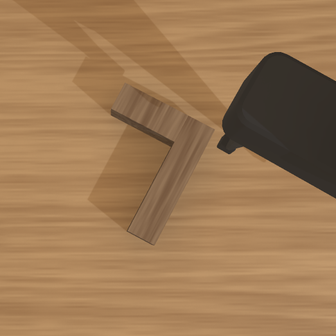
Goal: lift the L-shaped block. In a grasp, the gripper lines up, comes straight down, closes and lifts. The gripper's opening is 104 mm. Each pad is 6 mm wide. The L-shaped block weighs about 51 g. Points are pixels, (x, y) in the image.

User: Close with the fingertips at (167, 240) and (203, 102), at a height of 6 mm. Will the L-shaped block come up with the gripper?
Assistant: No
